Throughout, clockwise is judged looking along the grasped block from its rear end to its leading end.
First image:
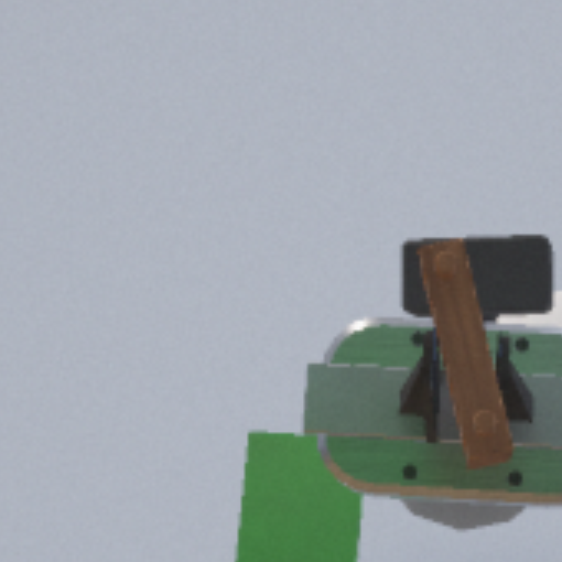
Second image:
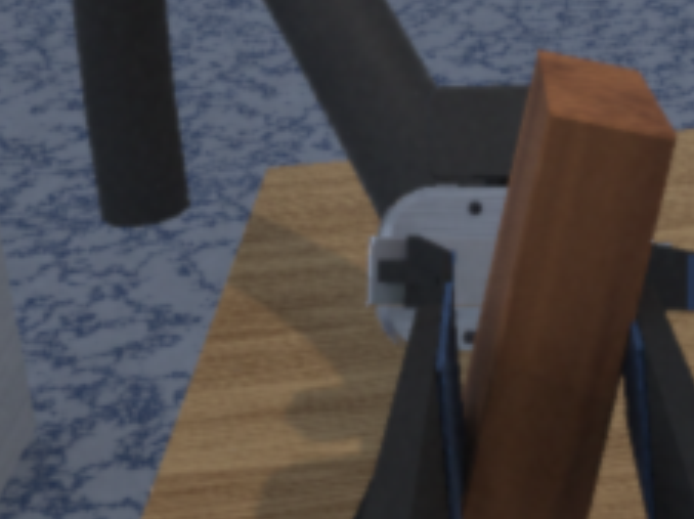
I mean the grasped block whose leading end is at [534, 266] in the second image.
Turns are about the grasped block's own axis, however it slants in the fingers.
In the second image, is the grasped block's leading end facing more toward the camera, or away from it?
away
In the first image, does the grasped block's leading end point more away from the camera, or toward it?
toward
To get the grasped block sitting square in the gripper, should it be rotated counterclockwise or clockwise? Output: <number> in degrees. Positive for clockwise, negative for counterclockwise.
-17
